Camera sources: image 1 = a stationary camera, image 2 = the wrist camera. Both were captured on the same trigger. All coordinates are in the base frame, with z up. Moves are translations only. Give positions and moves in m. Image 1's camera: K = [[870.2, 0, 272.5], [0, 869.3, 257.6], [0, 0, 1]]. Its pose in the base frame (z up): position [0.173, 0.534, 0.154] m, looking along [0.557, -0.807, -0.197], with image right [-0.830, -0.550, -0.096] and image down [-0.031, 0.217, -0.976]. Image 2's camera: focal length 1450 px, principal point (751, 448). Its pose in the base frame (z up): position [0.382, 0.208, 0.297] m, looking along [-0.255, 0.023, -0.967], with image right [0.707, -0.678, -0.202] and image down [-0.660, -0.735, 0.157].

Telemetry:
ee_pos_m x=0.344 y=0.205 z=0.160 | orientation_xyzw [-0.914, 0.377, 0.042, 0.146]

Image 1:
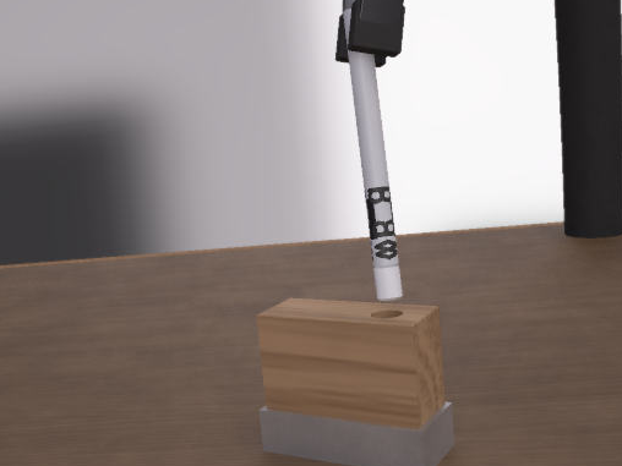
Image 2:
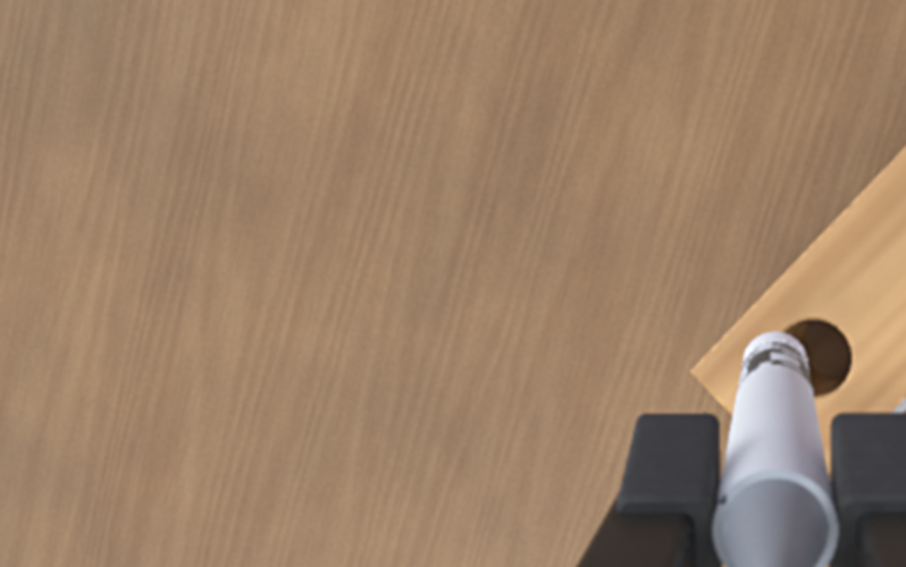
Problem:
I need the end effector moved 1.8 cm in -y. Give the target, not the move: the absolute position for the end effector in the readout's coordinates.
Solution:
x=0.344 y=0.187 z=0.160
